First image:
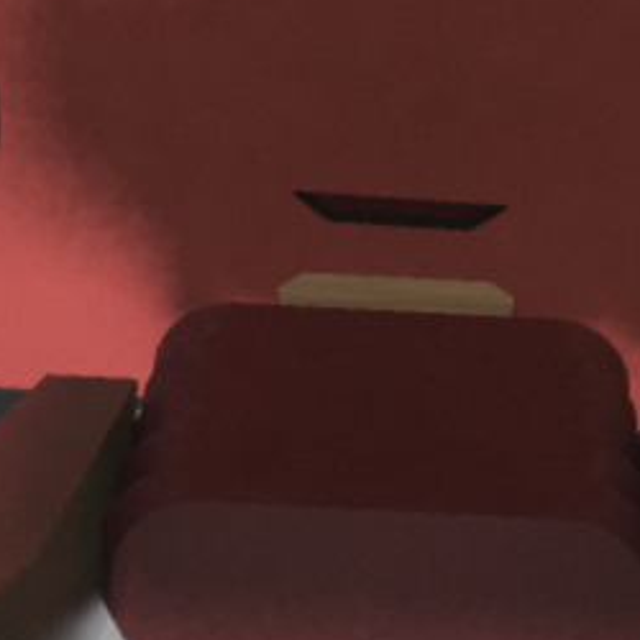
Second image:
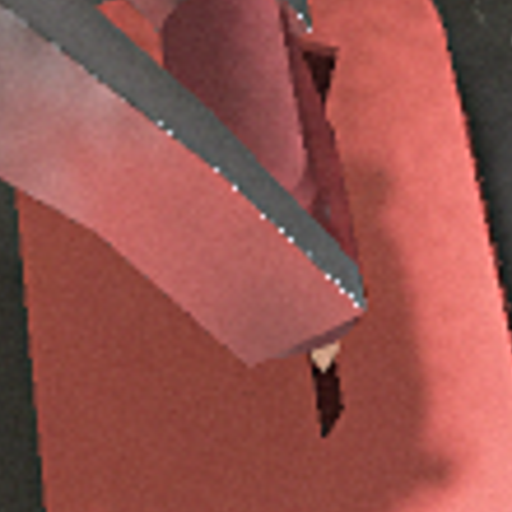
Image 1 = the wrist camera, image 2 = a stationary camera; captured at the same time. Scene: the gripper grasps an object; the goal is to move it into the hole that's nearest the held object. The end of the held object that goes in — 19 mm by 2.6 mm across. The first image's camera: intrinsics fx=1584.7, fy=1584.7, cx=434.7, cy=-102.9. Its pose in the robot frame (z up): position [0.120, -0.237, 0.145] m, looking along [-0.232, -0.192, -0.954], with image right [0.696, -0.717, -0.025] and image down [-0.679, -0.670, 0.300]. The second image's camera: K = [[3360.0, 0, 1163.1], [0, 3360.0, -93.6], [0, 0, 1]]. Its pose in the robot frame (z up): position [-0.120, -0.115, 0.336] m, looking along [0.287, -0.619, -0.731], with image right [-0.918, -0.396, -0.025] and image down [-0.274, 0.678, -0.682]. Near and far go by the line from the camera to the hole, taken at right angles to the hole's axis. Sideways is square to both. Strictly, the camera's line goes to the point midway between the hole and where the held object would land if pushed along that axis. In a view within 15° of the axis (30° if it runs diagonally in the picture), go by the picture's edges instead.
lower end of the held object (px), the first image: (396, 289)
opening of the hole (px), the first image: (399, 212)
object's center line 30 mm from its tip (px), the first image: (384, 515)
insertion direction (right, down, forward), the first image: [0.02, -0.30, 0.95]
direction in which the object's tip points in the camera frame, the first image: [0.00, -0.26, 0.97]
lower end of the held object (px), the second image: (323, 313)
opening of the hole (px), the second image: (324, 369)
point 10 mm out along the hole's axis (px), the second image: (305, 317)
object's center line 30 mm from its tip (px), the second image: (252, 146)
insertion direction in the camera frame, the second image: [0.03, 0.68, 0.73]
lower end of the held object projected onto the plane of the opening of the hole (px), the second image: (341, 362)
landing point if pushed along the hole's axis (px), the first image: (401, 232)
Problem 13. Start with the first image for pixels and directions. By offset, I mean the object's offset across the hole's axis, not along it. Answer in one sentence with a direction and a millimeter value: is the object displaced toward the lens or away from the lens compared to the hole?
It is displaced 2.0 mm away from the lens.
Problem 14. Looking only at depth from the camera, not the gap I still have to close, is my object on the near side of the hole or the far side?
It's on the far side.
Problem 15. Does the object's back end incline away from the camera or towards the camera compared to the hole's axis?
towards
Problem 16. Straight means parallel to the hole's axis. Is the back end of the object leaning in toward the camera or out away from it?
toward
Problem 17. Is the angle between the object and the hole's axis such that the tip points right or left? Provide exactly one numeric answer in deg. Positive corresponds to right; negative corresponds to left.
-1
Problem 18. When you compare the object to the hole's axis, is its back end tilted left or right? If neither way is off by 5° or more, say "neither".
neither
